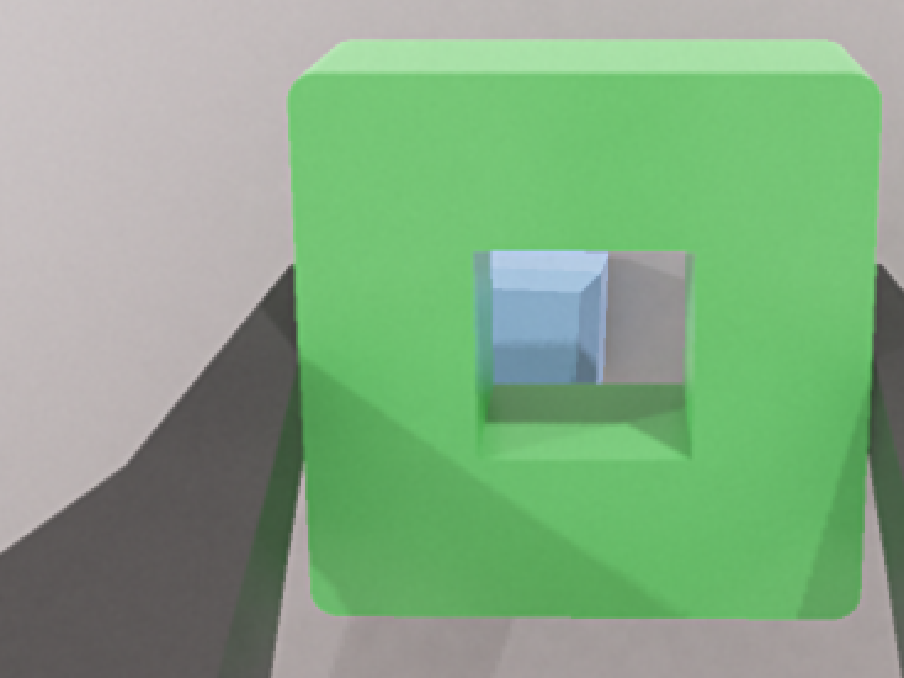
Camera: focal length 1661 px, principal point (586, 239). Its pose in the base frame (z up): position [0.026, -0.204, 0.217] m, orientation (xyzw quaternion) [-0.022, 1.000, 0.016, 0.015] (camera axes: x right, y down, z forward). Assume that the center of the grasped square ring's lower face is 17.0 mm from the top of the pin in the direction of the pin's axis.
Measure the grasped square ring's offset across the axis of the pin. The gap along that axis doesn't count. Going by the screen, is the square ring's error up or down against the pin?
The error is up on the screen.
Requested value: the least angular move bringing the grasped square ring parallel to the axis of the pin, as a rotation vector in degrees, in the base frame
[13, 1, 0]
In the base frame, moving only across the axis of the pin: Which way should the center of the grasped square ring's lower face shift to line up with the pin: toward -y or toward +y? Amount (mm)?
7.0 mm +y
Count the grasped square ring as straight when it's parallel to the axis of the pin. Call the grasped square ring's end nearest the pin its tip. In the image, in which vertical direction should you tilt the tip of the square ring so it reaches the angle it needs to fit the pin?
Down
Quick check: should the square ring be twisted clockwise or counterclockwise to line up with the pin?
clockwise
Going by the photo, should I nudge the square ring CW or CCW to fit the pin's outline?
Nudge it 2.3° CW.
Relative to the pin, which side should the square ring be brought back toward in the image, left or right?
Left
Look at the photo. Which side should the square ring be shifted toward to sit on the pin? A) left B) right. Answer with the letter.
A
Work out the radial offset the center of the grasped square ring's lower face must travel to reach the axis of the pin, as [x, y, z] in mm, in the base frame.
[7.1, 7.0, 0.0]
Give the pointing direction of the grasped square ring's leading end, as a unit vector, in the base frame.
[0.02, -0.22, -0.98]
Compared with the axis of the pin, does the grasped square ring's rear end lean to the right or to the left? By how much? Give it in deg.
0.6 deg right
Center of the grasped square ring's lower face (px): (588, 292)
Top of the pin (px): (519, 348)
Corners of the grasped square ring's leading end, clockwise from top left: (326, 40), (851, 40), (832, 527), (346, 524)
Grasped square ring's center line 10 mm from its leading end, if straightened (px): (585, 300)
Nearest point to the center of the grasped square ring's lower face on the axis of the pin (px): (506, 366)
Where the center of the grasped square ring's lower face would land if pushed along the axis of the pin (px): (593, 281)
